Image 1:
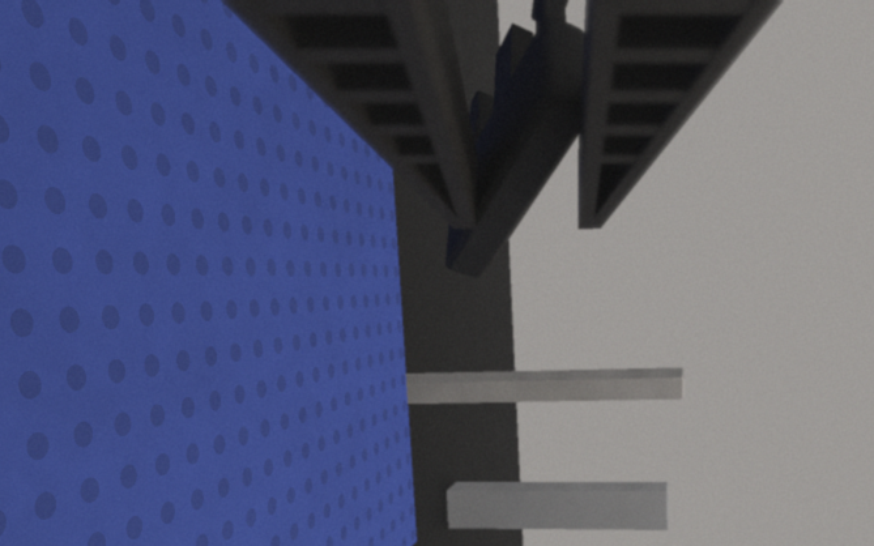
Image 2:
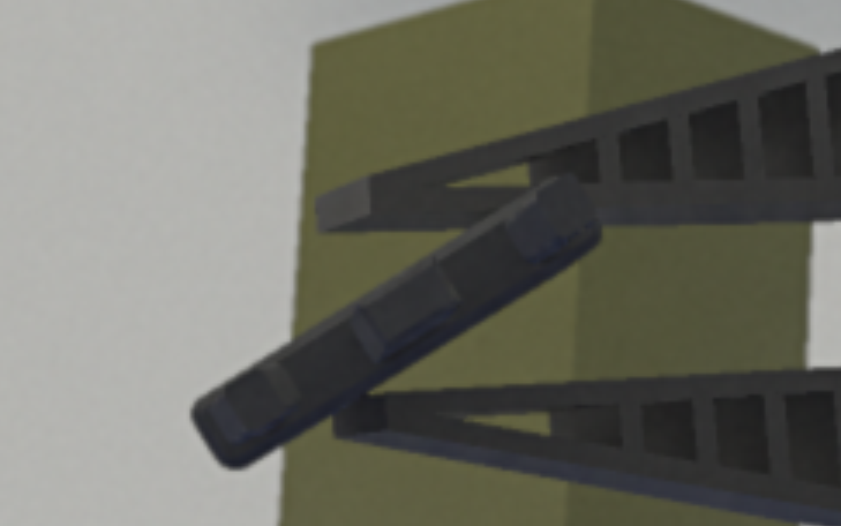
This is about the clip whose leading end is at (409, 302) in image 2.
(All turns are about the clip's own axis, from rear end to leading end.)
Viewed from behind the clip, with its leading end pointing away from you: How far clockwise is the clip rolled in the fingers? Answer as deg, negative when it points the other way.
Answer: 28

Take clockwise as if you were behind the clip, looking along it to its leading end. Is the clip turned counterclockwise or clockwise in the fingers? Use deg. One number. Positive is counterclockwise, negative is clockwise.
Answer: -28
